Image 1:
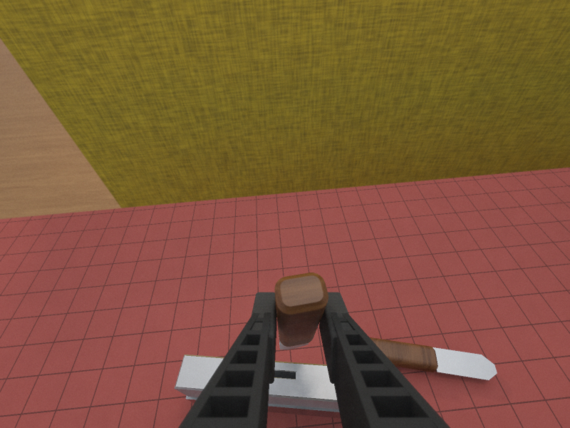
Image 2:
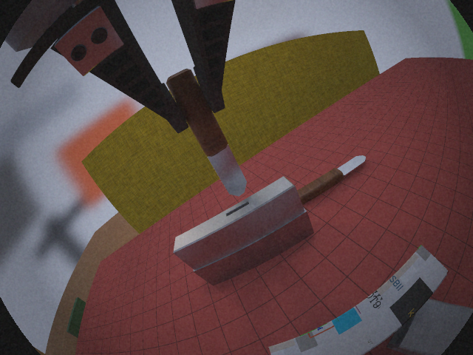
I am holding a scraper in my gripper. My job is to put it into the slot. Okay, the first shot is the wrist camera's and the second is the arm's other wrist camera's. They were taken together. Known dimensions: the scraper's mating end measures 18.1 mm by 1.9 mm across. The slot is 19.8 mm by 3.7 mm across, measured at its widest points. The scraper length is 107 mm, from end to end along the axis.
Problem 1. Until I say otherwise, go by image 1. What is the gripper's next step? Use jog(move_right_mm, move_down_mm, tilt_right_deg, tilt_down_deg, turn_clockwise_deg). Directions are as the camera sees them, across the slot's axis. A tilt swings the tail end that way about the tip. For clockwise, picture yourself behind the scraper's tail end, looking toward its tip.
jog(-9.0, 15.2, -3, -7, 14)
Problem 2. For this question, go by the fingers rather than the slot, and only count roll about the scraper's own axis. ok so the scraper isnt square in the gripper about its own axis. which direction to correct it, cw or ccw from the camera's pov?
cw
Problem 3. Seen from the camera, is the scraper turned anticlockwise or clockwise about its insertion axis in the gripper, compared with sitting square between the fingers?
Anticlockwise
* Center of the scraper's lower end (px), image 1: [293, 347]
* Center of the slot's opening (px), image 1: [279, 374]
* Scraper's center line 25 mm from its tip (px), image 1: [294, 339]
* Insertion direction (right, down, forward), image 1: [0.04, 0.67, 0.74]
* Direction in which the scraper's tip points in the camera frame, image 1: [0.00, 0.58, 0.82]
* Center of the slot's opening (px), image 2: [237, 208]
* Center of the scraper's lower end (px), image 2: [241, 194]
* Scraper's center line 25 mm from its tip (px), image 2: [229, 171]
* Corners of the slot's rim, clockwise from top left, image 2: [226, 213], [247, 201], [248, 203], [226, 216]
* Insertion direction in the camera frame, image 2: [0.46, 0.79, 0.41]
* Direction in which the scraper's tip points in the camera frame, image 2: [0.39, 0.77, 0.50]
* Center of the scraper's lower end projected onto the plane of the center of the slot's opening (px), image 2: [241, 194]
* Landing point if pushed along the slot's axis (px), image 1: [293, 347]
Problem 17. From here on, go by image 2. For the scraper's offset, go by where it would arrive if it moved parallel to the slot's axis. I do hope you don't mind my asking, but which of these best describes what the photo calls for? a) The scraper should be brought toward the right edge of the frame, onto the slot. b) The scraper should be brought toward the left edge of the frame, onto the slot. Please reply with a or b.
b
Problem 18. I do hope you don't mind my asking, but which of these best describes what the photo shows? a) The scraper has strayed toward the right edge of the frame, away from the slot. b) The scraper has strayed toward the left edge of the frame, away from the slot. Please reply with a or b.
a
